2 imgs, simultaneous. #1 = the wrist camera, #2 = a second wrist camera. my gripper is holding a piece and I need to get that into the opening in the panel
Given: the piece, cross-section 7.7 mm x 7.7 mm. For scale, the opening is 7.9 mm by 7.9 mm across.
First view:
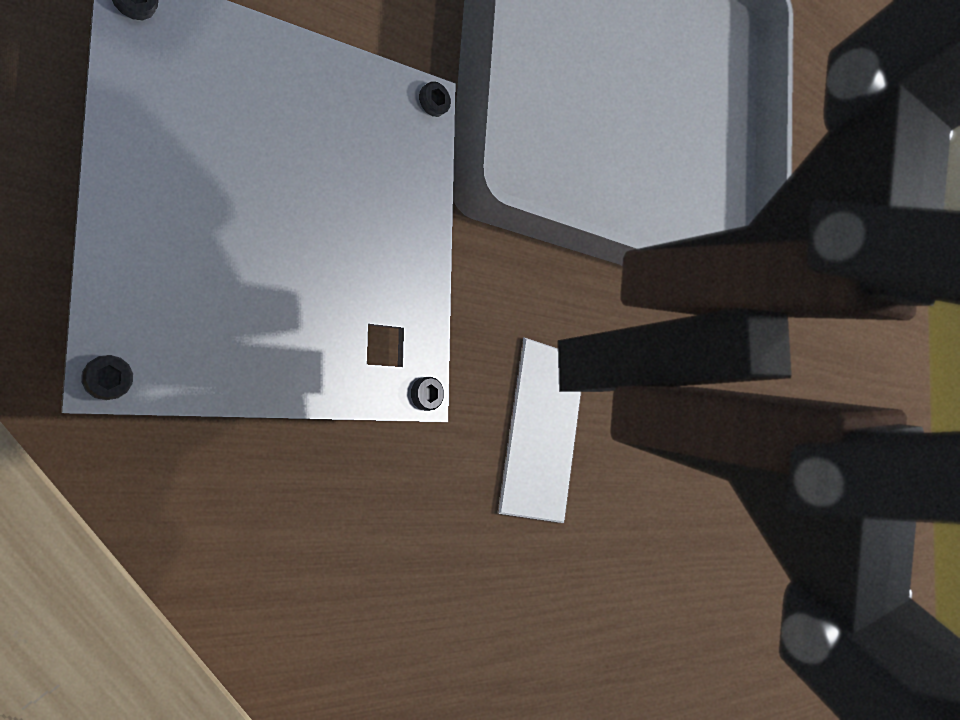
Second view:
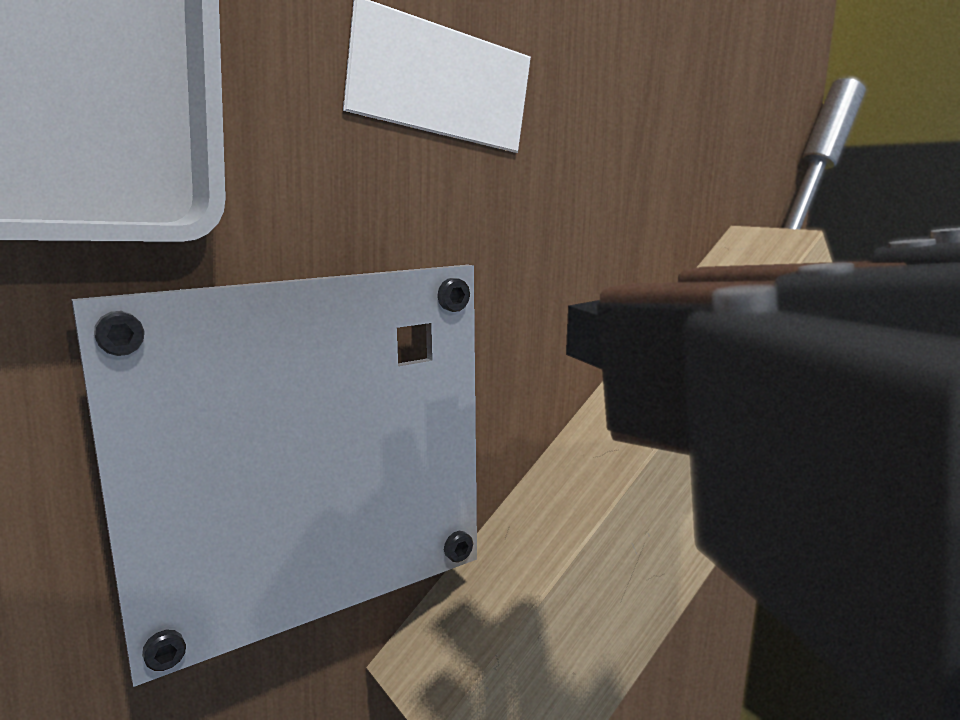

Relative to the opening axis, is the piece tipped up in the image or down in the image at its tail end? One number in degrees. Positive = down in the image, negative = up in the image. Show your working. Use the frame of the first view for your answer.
Tip at [576, 366]
30 mm back along its center line: [743, 346]
If it were straight, that would be at [755, 351]
The difference has a component of 6.9 px up in the image
At about 8.62 px/mm, that's 6.9 / 8.62 = 0.8 mm
Its tail end leans asin(0.8 / 30) = 2° that way, so its tip points down in the image
Answer: -2
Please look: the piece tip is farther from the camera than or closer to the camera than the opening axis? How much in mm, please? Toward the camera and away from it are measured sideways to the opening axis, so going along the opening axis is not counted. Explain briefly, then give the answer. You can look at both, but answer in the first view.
The first view: tip at [576, 366], opening at [385, 345]
The second view: tip at [584, 325], opening at [414, 344]
Let g be the gap along the axis, d the offset away from the first view's camera, and s the offset downward in the first view
s ≈ 7.7 mm
In the first view it looks 27.7 mm out along the axis: 0.48 g + 0.88 d - 0.05 s = 27.7
In the second view it looks 23.2 mm out along the axis: 0.52 g - 0.5 d + 0.69 s = 23.2
Solving: g = 42.7 mm, d = 8.6 mm
Answer: 8.6 mm farther
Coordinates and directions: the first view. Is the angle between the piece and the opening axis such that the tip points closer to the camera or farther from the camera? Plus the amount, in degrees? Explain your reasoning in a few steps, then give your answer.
If it were straight, the piece would be seen about 44° from end-on
It's seen about 40° from end-on
Its tail end leans 44 - 40 = 4° closer to the camera, so its tip points farther from the camera
Answer: 4 degrees farther
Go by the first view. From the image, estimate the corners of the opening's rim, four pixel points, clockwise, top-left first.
[368, 323], [404, 327], [403, 367], [366, 364]
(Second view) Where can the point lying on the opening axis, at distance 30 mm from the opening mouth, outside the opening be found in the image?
[503, 377]
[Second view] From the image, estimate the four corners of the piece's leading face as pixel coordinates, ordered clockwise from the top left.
[566, 305], [604, 298], [601, 345], [564, 354]
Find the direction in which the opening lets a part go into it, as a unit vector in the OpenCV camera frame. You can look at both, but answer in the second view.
[-0.57, -0.20, 0.80]
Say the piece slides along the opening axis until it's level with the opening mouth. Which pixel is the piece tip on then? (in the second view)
[439, 291]
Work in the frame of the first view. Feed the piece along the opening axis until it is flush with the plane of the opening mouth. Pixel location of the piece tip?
[429, 379]
